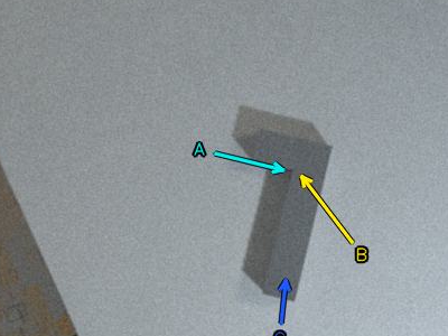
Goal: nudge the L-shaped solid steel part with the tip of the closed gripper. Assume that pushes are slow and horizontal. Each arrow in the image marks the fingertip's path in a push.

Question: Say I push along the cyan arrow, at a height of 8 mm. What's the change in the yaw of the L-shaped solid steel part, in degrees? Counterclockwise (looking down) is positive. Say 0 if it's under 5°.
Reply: -19
